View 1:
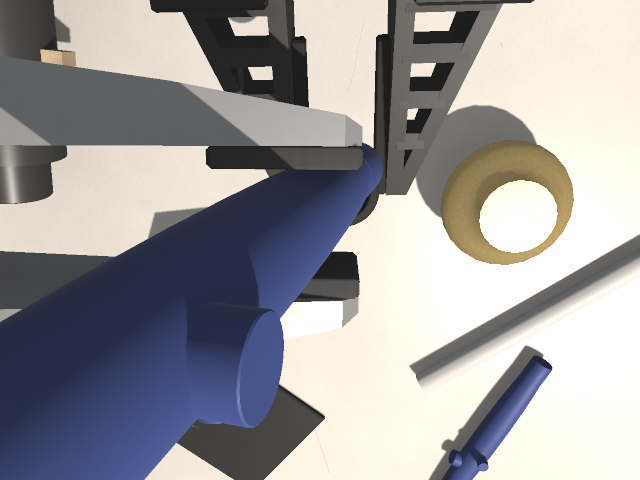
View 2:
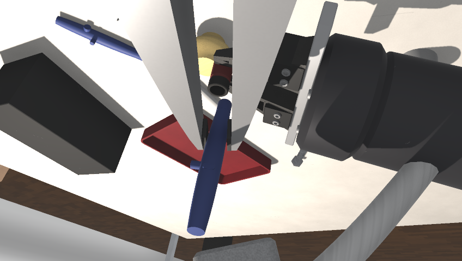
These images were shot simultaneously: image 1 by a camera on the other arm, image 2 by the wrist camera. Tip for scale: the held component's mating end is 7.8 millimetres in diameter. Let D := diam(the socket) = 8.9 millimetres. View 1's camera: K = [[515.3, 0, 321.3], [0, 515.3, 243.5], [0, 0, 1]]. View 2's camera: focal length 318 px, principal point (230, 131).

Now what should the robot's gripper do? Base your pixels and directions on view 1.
Swing the held component's rear end 14° to the right, pivoting on its tip. Shift the held component 2 mm to the left and 5 mm toward the bottom of the picture. Then slide it straight in.

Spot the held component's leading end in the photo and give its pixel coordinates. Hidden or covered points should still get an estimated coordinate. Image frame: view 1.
(356, 168)

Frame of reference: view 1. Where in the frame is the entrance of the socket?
(342, 192)

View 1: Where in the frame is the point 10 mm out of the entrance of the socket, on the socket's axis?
(342, 210)

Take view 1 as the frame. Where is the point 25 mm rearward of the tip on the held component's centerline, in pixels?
(303, 212)

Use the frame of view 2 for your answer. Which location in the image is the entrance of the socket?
(217, 90)

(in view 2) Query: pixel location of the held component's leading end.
(225, 103)

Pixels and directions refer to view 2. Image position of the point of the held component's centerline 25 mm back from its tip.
(217, 135)

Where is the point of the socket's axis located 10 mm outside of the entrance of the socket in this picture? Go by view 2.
(214, 105)

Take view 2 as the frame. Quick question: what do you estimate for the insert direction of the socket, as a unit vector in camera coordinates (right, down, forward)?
[0.16, -0.85, 0.49]

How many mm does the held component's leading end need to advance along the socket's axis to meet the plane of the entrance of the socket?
7 mm

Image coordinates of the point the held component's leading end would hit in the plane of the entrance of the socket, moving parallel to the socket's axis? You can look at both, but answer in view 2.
(227, 94)

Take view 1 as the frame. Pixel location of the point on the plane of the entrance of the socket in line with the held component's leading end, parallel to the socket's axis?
(355, 159)
